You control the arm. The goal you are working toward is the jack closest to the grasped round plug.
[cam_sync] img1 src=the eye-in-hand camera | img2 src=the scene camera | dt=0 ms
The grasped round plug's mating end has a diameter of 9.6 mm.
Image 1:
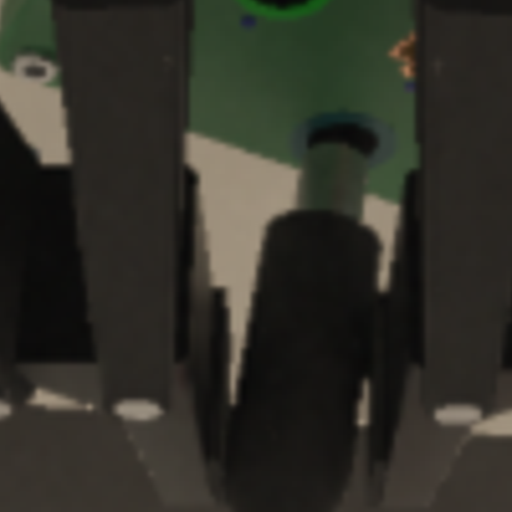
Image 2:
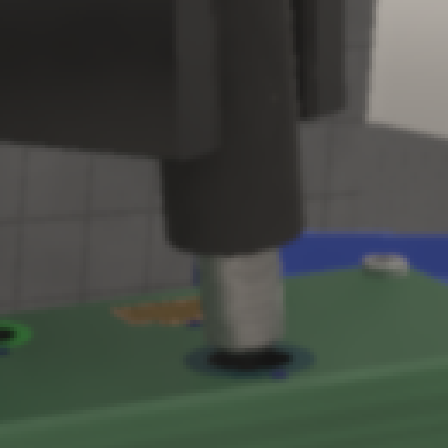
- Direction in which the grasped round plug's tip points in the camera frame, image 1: [0.14, -0.92, 0.35]
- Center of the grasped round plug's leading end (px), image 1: (336, 154)
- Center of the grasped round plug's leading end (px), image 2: (245, 344)
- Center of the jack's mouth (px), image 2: (249, 359)

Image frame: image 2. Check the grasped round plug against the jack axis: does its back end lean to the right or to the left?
Left
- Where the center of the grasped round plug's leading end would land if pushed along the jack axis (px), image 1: (336, 142)
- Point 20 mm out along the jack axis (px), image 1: (343, 267)
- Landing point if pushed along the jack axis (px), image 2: (245, 361)
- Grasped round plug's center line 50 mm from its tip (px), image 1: (282, 493)
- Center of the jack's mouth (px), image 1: (343, 143)

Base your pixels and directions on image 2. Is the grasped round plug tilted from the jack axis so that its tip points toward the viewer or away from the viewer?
Away

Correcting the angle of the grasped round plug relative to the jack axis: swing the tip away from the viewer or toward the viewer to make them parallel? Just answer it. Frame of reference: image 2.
Toward
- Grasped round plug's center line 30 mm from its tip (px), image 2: (224, 97)
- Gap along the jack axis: 2.0 mm
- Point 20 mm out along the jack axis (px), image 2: (247, 191)
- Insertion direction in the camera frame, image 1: [0.01, -0.93, 0.37]
